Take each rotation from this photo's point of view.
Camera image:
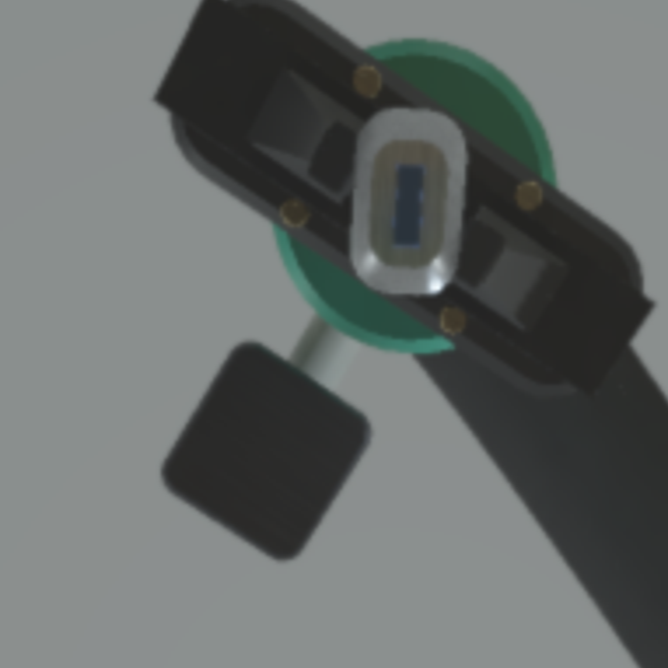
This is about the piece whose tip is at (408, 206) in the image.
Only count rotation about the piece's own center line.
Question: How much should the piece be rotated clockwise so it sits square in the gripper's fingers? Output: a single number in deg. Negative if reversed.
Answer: 28.5
